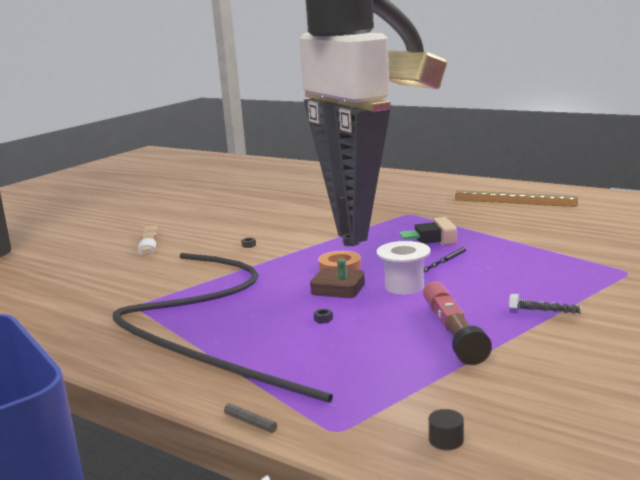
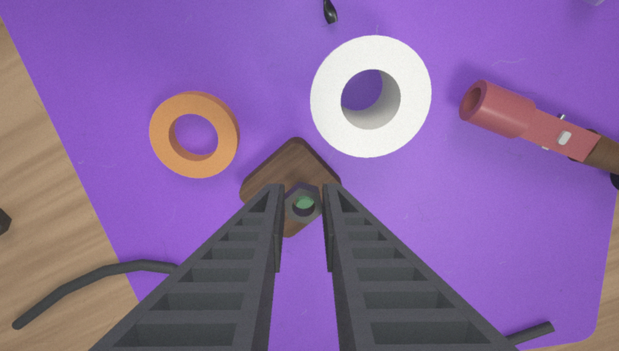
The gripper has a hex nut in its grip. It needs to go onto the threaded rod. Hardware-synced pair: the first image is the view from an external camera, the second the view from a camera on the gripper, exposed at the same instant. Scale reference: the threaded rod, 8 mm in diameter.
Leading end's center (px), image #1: (350, 244)
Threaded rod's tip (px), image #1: (341, 260)
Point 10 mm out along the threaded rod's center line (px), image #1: (340, 248)
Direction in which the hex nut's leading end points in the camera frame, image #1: [0.03, 0.95, 0.31]
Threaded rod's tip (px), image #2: (304, 207)
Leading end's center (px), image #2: (303, 198)
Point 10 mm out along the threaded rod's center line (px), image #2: (305, 219)
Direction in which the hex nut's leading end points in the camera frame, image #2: [-0.02, -0.36, 0.93]
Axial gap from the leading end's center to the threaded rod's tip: 12 mm
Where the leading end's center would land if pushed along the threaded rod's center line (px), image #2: (303, 186)
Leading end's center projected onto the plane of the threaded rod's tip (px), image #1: (351, 257)
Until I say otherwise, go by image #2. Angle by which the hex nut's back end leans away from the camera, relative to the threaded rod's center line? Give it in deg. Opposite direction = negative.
-2
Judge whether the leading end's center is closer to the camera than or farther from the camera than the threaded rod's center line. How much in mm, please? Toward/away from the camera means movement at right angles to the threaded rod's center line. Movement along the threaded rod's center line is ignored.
10 mm closer
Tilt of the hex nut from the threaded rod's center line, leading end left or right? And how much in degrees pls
0 deg
